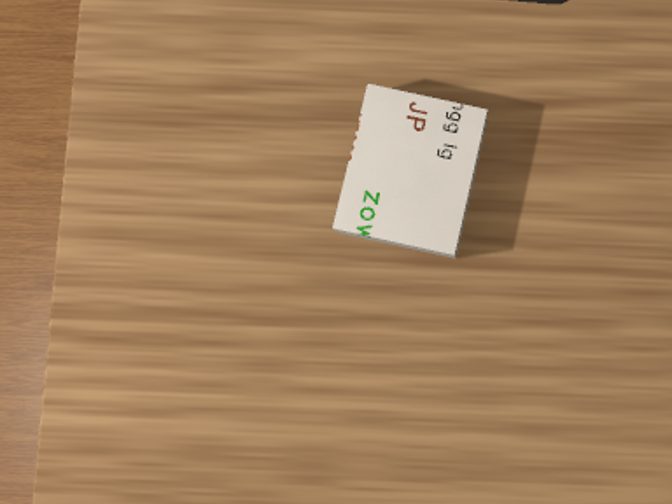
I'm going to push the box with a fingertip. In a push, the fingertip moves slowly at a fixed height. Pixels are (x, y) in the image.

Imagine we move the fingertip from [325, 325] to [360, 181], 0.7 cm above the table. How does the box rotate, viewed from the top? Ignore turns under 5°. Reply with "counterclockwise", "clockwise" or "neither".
clockwise
